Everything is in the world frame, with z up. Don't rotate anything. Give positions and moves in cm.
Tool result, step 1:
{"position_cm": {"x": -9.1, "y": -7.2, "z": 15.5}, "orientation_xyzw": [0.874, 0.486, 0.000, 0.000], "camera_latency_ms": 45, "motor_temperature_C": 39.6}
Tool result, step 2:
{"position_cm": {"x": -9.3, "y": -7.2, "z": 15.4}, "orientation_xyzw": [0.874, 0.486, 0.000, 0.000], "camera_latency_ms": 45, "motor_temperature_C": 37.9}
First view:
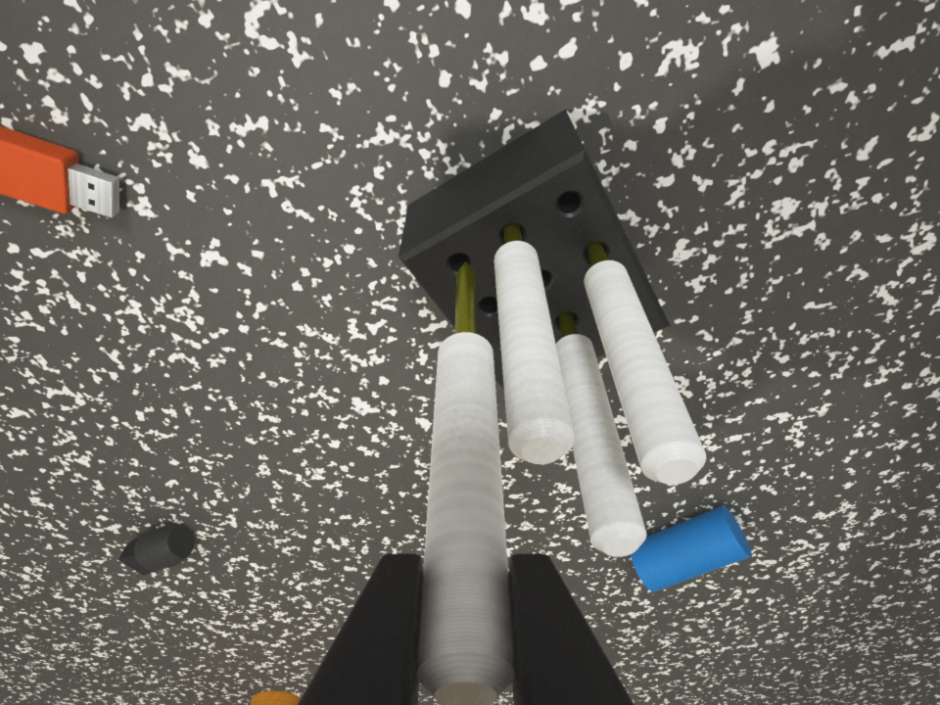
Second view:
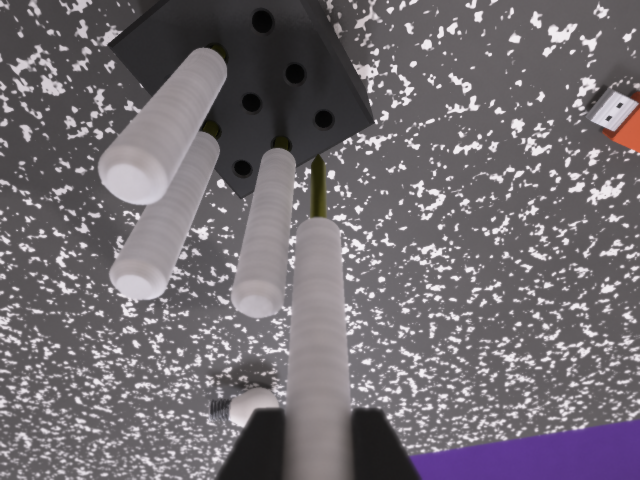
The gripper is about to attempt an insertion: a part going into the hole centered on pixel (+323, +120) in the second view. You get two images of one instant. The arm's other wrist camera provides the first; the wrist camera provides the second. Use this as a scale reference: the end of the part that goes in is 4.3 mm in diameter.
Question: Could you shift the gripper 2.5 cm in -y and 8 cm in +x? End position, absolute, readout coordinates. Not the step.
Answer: {"x": -1.3, "y": -9.7, "z": 15.4}
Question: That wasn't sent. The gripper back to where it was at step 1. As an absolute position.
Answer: {"x": -9.1, "y": -7.2, "z": 15.5}
